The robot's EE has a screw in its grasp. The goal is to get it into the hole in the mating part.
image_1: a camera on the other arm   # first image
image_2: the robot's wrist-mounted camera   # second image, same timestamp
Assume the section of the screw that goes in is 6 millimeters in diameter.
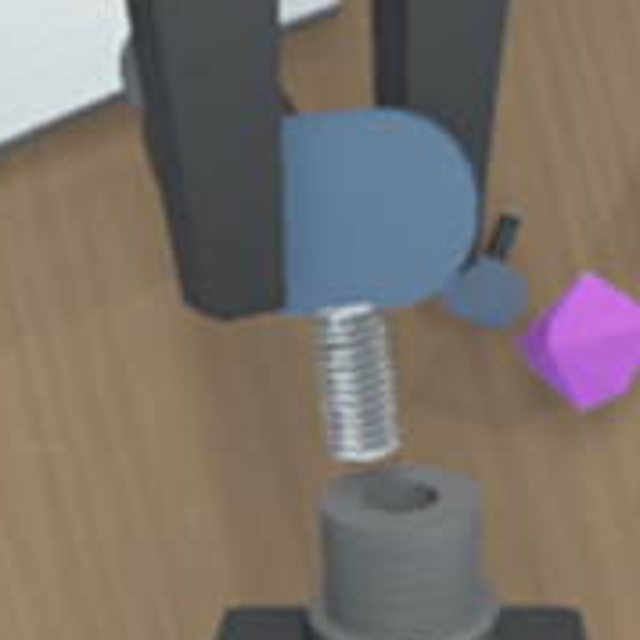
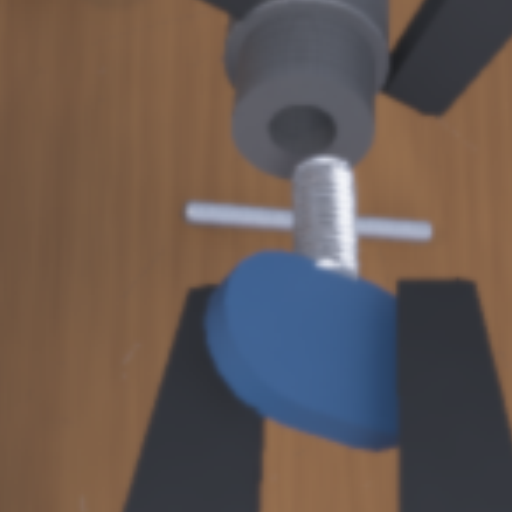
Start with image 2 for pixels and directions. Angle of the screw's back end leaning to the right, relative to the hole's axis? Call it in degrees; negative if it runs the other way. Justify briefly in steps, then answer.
Tip at (323, 176)
20 mm back along its center line: (327, 352)
If it were straight, that would be at (317, 341)
The difference has a component of 11.3 px to the right
At about 11.82 px/mm, that's 11.3 / 11.82 = 1.0 mm
Its back end leans asin(1.0 / 20) = 3° that way, so its tip points to the left
Answer: 3

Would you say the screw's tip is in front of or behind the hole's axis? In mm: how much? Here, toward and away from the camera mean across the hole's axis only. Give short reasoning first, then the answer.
Image 2: tip at (323, 176), hole at (302, 130)
Image 1: tip at (363, 449), hole at (400, 496)
Let g be the gap along the axis, d the offset away from image 2's camera, and s the offset to the right in image 2
s ≈ 2.1 mm
In image 2 it looks 4.3 mm out along the axis: 0.67 g + 0.74 d - 0.01 s = 4.3
In image 1 it looks 4.0 mm out along the axis: 0.92 g + 0.36 d - 0.18 s = 4.0
Solving: g = 3.8 mm, d = 2.4 mm
Answer: Behind, 2.4 mm

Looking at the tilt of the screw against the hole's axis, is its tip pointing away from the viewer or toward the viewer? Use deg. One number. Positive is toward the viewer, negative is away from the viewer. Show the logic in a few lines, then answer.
If it were straight, the screw would be seen about 44° from end-on
It's seen about 48° from end-on
Its back end leans 48 - 44 = 4° away from the viewer, so its tip points toward the viewer
Answer: 4

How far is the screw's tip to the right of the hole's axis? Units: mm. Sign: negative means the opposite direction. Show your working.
Tip at (323, 176), hole at (302, 130)
Gap along the axis ≈ 3.9 mm
Pushed straight in, it lands at (324, 148)
Its miss has a component of 22.6 px to the right
Scale that way ≈ 10.53 px/mm
Offset = 22.6 / 10.53 = 2.1 mm
Answer: 2.1
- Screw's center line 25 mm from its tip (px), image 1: (330, 148)
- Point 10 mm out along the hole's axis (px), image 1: (397, 382)
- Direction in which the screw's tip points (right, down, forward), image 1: [0.08, 0.93, 0.35]
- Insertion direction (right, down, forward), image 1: [0.00, 0.92, 0.39]
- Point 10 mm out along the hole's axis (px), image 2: (298, 205)
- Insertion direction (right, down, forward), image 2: [0.00, -0.69, 0.73]
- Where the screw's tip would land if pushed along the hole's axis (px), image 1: (365, 492)

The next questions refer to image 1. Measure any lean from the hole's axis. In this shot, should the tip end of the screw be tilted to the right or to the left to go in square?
It should be tilted to the left.

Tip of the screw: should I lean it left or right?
Left.

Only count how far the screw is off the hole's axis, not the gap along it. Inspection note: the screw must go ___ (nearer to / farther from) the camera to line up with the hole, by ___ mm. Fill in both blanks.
Nearer to, 1.1 mm

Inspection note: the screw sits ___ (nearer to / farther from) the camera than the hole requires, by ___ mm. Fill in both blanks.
Farther from, 1.1 mm
